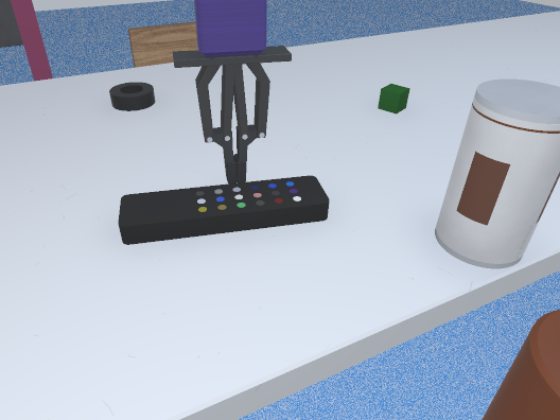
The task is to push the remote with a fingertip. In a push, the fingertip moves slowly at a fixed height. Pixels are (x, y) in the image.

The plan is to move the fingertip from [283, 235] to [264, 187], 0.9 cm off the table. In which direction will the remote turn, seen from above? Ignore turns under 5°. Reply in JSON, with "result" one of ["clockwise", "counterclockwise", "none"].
{"result": "counterclockwise"}

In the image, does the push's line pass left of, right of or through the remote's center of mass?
Right of it

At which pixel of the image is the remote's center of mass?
[225, 207]

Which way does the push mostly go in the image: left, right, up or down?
up
